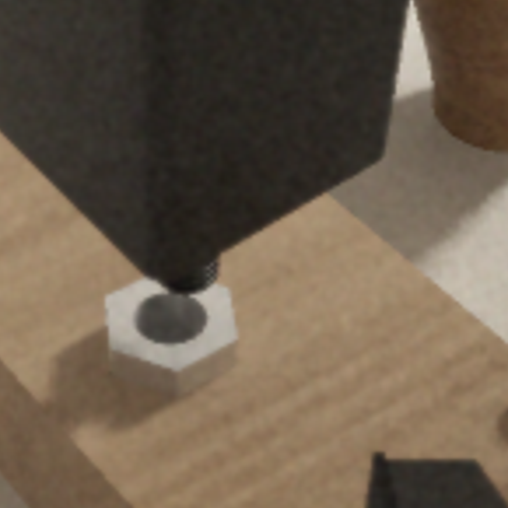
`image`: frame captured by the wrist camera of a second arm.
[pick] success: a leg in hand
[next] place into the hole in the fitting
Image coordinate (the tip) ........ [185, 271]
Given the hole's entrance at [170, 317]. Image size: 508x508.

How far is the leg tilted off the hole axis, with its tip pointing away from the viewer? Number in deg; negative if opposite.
6

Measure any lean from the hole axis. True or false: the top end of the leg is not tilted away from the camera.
True
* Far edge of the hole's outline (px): [170, 292]
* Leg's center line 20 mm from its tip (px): [187, 141]
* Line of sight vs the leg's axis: 42°
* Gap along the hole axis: 6.1 mm
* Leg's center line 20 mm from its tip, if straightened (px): [186, 129]
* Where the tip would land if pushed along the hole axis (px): [185, 309]
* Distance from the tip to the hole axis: 2.3 mm
